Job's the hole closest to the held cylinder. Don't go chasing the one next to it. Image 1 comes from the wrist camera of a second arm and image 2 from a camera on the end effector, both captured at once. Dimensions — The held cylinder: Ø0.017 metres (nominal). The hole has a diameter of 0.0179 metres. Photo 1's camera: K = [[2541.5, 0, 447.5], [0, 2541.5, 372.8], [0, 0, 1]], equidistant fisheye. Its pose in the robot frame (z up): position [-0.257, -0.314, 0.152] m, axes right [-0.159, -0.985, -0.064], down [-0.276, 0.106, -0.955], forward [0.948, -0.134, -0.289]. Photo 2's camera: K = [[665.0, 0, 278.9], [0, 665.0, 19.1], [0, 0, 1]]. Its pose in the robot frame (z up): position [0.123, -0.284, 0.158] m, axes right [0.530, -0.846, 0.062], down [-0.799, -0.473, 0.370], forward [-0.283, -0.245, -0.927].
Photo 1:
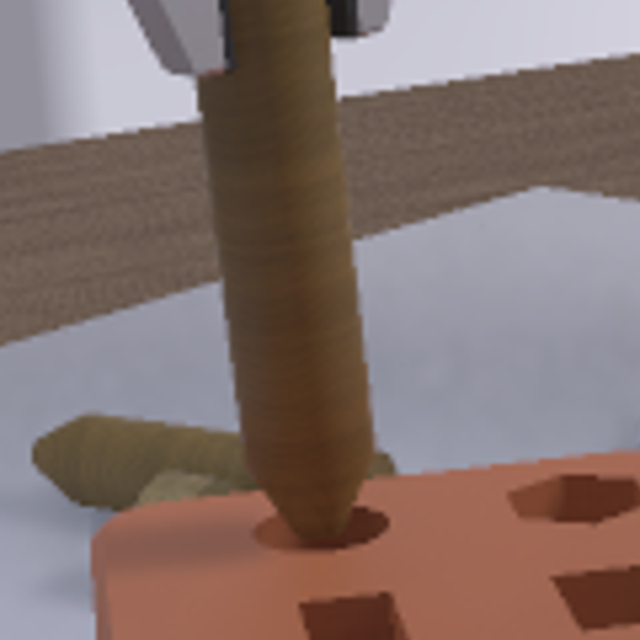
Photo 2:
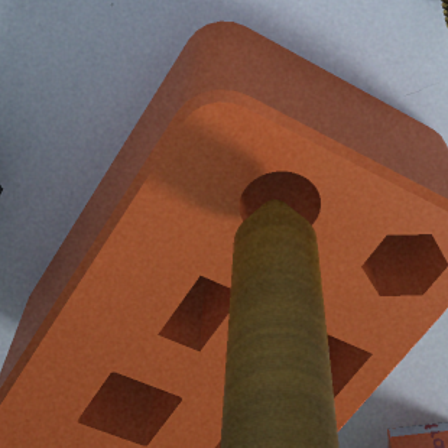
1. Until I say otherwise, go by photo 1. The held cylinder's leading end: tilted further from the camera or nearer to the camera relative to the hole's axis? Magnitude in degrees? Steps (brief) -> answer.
If it were straight, the held cylinder would be seen about 70° from end-on
It's seen about 69° from end-on
Its rear end leans 70 - 69 = 1° nearer to the camera, so its leading end points further from the camera
Answer: Further, 1°
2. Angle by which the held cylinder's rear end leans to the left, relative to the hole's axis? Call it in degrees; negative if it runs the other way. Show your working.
Leading end at (319, 530)
50 mm back along its center line: (273, 152)
If it were straight, that would be at (288, 148)
The difference has a component of 14.8 px to the left
At about 8.14 px/mm, that's 14.8 / 8.14 = 1.8 mm
Its rear end leans asin(1.8 / 50) = 2° that way, so its leading end points to the right
Answer: 2
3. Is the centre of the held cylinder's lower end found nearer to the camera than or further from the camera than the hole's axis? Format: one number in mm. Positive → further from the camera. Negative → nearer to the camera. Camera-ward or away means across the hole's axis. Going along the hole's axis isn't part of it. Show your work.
Photo 1: leading end at (319, 530), hole at (321, 528)
Photo 2: leading end at (274, 211), hole at (280, 205)
Let g be the gap along the axis, d the offset away from photo 1's camera, and s the offset to the right in photo 1
s ≈ -0.2 mm
In photo 1 it looks -0.3 mm out along the axis: 0.94 g + 0.34 d = -0.3
In photo 2 it looks 1.0 mm out along the axis: 0.61 g - 0.59 d + 0.53 s = 1.0
Solving: g = 0.3 mm, d = -1.6 mm
Answer: -1.6
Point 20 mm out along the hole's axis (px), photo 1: (308, 380)
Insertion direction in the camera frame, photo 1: [0.06, 0.96, 0.29]
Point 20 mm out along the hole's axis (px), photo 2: (286, 272)
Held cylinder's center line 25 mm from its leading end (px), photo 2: (276, 298)
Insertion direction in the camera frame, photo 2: [-0.06, -0.37, 0.93]
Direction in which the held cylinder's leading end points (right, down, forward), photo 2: [-0.02, -0.37, 0.93]
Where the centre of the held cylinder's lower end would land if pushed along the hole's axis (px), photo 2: (274, 210)
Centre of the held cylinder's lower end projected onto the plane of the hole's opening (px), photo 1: (319, 532)
